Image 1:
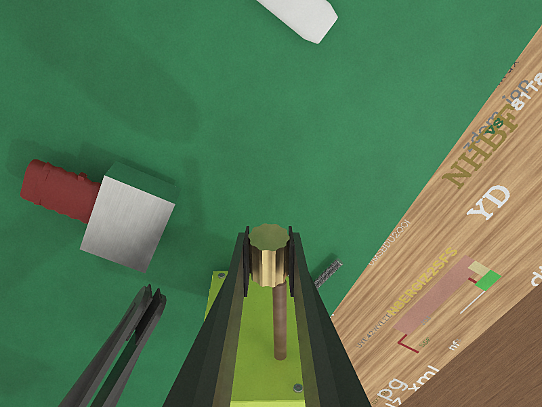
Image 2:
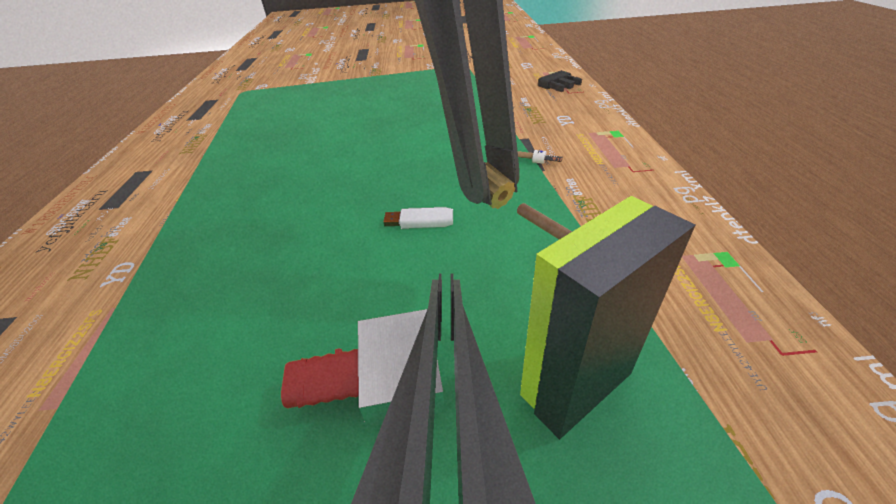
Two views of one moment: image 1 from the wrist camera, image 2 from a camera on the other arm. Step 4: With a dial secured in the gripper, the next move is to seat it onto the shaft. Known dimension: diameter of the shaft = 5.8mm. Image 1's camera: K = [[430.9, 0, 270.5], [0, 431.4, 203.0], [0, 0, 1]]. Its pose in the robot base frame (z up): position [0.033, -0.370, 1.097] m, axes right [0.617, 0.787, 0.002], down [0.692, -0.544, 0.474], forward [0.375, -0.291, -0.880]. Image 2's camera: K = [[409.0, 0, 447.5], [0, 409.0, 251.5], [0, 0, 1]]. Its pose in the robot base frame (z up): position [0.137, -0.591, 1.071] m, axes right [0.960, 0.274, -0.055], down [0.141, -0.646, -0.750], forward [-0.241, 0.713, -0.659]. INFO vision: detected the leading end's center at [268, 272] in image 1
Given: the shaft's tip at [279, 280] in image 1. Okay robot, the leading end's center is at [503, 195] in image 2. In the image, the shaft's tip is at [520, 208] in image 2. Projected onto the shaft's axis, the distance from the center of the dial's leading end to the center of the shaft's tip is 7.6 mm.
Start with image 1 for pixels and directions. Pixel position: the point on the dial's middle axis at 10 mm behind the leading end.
[268, 253]

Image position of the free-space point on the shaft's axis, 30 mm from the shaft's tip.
[278, 215]

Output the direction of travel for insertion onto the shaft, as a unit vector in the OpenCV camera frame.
[0.02, 0.88, 0.47]

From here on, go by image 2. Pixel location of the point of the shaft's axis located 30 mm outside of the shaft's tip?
[478, 182]

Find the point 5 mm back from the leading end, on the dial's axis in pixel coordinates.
[496, 189]

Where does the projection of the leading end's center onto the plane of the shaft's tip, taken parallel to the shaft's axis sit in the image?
[514, 202]

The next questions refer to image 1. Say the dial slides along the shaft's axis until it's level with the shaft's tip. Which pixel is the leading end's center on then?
[269, 288]

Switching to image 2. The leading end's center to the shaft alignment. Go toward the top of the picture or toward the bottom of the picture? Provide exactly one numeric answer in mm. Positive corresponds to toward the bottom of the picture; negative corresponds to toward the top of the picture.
+1

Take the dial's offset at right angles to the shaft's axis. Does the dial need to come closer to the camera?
No.

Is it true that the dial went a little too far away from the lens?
No

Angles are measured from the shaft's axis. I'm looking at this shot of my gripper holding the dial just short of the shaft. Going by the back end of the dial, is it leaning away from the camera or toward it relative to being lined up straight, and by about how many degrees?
Toward the camera, 6°

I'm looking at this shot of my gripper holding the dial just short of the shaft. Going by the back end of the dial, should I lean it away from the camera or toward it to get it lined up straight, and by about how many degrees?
Away from the camera, 6°
